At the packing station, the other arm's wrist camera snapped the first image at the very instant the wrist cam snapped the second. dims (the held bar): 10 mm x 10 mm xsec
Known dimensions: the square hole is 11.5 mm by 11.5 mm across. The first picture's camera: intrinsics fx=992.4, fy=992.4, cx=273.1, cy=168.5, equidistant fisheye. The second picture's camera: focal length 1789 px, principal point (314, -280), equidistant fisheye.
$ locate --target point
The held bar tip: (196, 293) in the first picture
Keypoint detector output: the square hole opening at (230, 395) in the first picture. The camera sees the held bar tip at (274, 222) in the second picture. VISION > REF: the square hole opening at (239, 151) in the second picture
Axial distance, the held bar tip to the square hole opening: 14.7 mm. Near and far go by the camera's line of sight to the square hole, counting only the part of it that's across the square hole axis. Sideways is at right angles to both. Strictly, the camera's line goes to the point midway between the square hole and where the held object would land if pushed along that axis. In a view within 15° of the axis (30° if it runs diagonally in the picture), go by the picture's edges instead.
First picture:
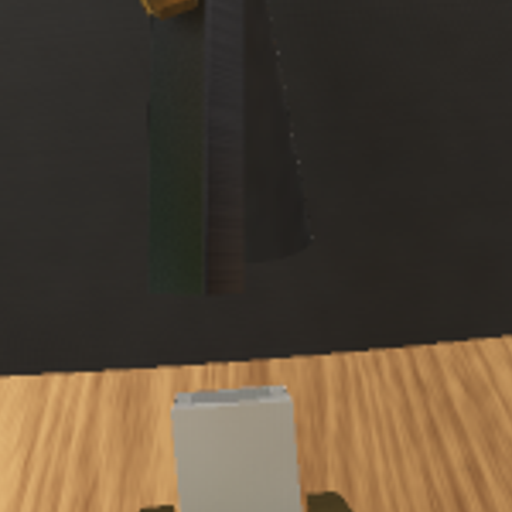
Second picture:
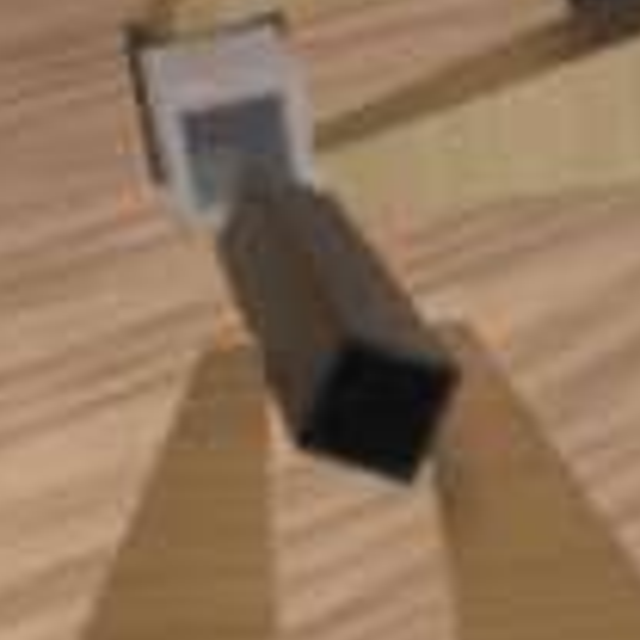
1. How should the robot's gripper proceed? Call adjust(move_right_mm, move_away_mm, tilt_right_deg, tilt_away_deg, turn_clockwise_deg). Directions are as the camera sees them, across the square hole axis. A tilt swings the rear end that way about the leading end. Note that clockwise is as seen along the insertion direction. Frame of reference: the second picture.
adjust(-0.5, -3.7, -2, 4, -33)
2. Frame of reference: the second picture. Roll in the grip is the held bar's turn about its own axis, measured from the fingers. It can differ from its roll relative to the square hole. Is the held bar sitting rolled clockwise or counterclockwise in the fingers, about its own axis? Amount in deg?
clockwise, 28 degrees
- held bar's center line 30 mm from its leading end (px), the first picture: (197, 79)
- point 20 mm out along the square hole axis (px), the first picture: (219, 253)
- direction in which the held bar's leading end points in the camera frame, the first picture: [0.00, 1.00, -0.09]
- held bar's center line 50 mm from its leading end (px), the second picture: (365, 386)
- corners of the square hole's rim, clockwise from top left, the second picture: (177, 112), (282, 91), (300, 189), (197, 210)
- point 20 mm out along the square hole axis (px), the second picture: (263, 209)
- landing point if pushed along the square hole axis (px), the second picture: (255, 179)
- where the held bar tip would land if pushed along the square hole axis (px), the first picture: (205, 398)
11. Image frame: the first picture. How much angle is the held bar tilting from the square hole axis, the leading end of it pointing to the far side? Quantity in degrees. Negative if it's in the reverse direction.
+1
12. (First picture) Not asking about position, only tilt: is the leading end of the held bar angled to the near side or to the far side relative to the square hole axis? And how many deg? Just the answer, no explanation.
far side, 1 degree
